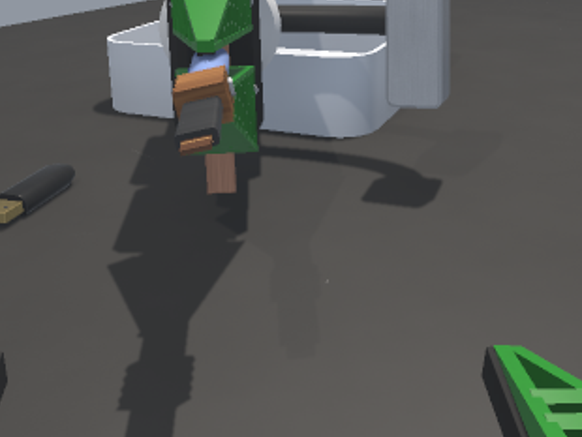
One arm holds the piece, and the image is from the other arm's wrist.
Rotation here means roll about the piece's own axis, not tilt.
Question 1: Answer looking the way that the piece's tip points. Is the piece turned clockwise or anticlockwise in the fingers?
clockwise
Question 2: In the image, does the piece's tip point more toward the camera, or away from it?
toward
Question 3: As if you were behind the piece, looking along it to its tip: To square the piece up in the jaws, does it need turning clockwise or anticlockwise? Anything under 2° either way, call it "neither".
anticlockwise
